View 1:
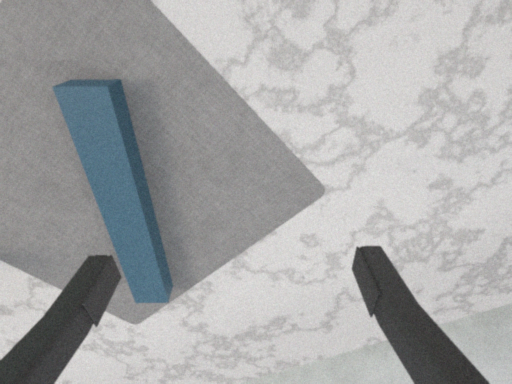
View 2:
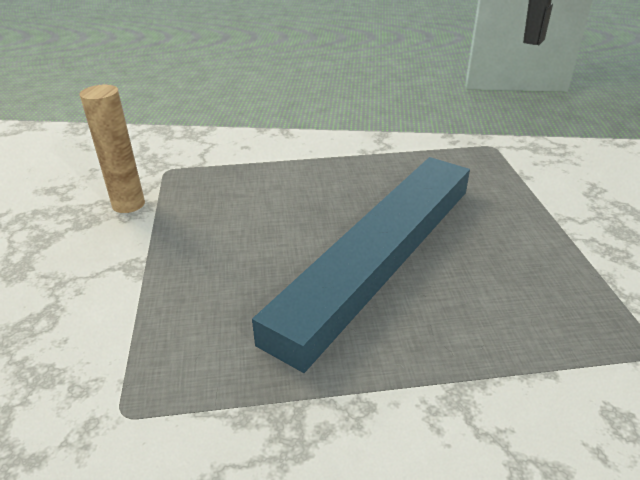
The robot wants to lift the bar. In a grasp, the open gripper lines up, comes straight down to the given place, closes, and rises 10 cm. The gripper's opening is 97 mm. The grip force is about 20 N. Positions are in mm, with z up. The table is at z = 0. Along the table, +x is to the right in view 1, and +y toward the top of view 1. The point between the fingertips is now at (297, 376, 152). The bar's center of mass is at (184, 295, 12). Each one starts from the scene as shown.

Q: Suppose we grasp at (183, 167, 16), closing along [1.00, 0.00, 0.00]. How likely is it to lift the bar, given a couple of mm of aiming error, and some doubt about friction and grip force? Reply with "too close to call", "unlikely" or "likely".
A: too close to call

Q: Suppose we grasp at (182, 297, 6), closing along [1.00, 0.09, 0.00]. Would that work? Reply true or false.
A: true

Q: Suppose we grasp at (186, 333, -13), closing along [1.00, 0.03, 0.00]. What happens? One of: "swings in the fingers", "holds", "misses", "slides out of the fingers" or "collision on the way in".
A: collision on the way in
